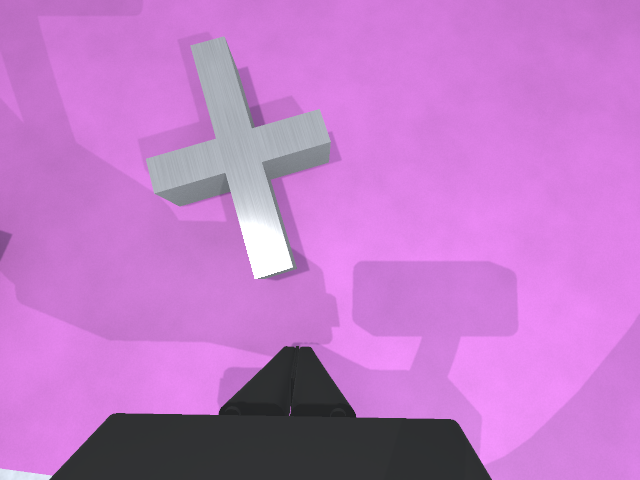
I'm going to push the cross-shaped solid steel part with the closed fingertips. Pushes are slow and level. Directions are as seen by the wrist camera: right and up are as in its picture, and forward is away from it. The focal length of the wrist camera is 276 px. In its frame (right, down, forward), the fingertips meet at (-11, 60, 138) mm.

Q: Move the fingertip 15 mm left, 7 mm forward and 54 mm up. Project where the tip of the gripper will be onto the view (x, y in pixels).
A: (269, 250)

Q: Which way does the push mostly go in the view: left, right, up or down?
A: up

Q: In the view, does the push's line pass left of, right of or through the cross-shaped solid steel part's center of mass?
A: Through it

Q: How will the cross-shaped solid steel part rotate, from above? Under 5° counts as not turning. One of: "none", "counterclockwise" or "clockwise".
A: none
